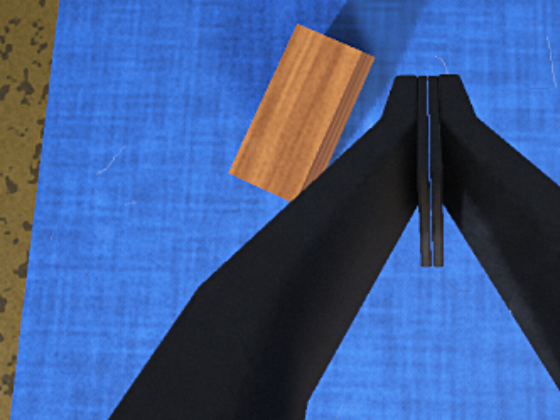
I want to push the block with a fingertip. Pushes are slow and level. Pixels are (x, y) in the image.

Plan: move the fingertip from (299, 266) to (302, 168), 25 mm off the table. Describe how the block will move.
It slides along with almost no turn.
